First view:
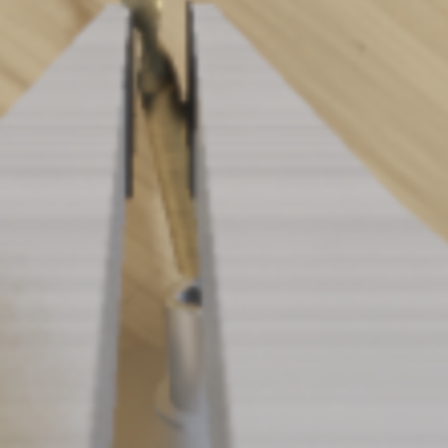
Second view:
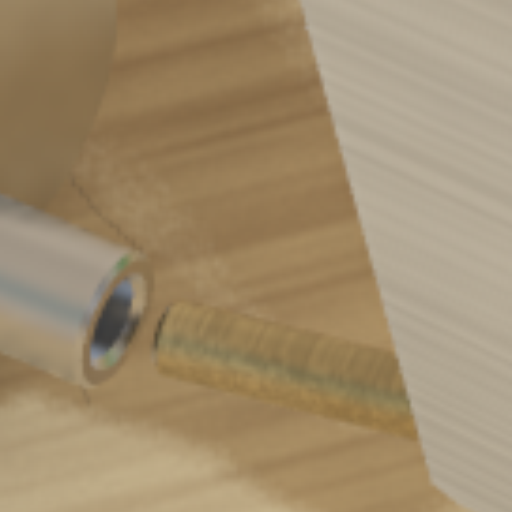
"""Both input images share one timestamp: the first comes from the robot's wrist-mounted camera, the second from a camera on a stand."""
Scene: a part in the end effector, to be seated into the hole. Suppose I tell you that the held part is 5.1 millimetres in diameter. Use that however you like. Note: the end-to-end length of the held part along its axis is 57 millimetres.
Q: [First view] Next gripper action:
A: Swing the part's rear end 8° right and 3° to the far side, pivoting on its leading end. Move the part 0.6 mm to the far side. Then push it straight in.
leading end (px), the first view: (198, 269)
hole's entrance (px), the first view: (200, 292)
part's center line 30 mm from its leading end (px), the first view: (152, 51)
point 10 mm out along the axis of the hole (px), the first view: (196, 220)
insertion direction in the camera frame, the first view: [0.06, 0.93, 0.35]
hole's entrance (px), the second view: (118, 322)
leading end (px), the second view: (166, 335)
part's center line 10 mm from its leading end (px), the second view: (314, 373)
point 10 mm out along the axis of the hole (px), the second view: (255, 380)
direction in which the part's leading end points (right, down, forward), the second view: [-0.94, -0.21, 0.28]
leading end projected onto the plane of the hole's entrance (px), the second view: (118, 315)
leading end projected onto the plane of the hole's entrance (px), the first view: (199, 294)
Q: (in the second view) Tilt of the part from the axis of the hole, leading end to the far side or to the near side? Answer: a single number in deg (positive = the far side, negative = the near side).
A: -1
